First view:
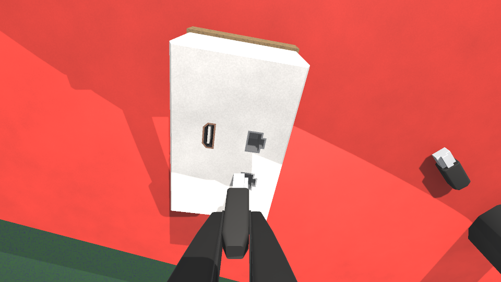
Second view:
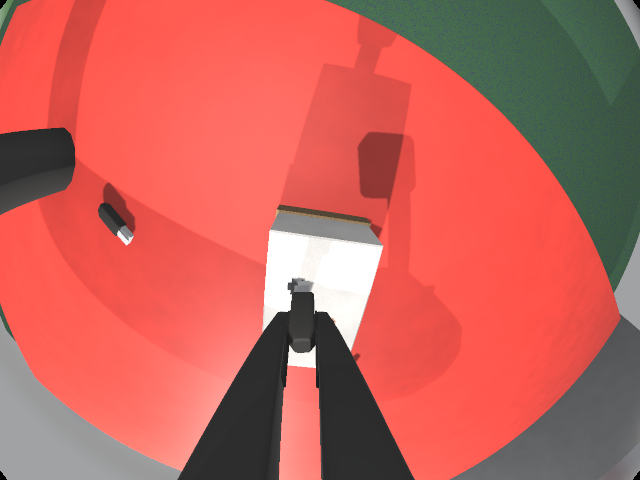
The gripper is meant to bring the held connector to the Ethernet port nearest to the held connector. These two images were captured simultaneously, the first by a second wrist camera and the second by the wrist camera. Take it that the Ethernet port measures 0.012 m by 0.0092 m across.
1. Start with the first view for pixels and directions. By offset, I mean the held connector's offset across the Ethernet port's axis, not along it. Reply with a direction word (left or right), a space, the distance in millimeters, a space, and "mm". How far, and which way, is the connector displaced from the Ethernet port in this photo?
left 4.4 mm
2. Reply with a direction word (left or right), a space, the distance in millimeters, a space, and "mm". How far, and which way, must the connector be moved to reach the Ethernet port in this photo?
right 4.4 mm
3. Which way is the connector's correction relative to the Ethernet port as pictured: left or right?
Right
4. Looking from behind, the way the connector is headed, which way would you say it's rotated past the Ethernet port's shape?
Counterclockwise.
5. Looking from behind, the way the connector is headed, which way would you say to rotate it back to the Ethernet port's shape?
Clockwise.
